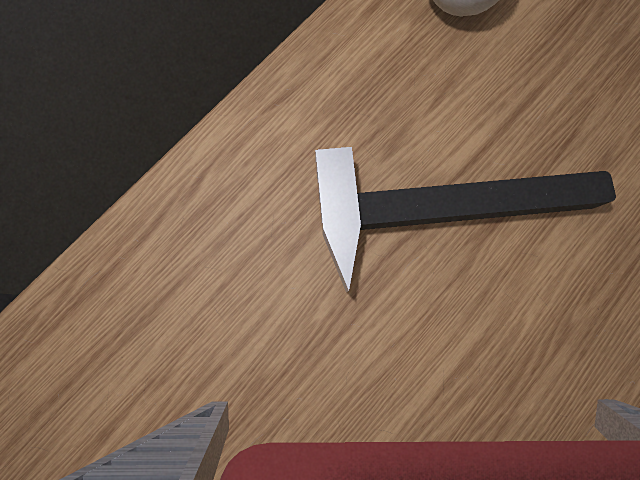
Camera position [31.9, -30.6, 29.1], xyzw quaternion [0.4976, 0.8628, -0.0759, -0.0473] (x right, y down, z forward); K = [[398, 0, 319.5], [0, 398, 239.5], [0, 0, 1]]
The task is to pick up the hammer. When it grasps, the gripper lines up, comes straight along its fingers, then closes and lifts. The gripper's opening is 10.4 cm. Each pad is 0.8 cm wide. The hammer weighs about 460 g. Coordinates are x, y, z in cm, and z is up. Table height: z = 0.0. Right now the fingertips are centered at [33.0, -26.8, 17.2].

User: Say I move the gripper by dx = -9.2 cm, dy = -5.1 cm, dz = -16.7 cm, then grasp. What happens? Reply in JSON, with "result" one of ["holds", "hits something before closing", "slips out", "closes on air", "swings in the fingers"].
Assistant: {"result": "hits something before closing"}

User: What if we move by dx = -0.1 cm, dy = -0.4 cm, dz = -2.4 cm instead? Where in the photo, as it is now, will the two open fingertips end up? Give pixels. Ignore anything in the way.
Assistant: [237, 388] and [540, 386]
